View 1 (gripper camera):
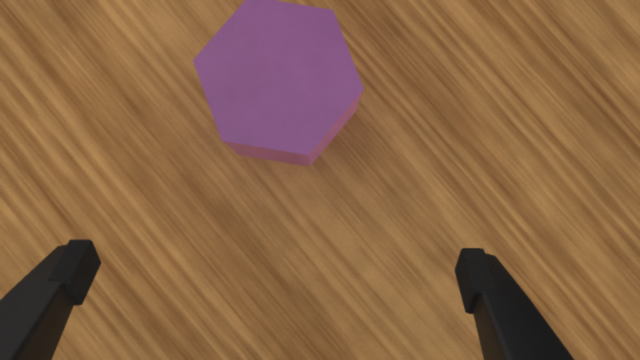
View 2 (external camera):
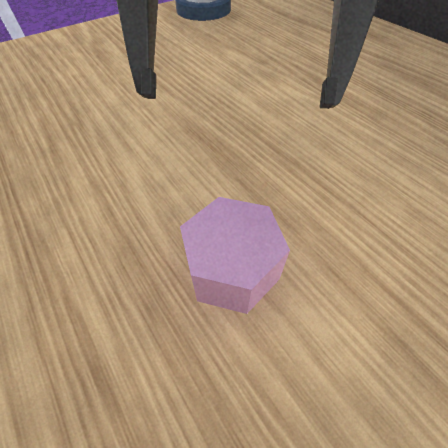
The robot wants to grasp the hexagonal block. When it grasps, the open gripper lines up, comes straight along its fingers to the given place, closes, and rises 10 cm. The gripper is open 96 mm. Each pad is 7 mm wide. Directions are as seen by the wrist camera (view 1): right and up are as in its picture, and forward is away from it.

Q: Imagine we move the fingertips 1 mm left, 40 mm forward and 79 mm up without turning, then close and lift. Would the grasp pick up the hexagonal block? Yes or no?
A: No

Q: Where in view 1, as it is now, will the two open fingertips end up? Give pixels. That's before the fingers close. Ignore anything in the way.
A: (148, 8) and (421, 15)

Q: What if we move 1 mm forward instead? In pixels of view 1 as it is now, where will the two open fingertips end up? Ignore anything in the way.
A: (99, 250) and (456, 258)

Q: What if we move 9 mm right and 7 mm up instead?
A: (131, 226) and (491, 234)

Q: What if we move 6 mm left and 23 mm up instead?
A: (76, 164) and (436, 172)

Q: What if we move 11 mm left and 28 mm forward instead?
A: (103, 238) and (397, 244)

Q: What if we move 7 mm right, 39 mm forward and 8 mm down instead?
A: (169, 257) and (444, 263)

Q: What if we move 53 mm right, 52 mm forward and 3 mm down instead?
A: (303, 238) and (558, 244)

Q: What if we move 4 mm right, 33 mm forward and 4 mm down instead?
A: (155, 247) and (441, 253)

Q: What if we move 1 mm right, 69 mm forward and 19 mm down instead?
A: (178, 272) and (411, 277)
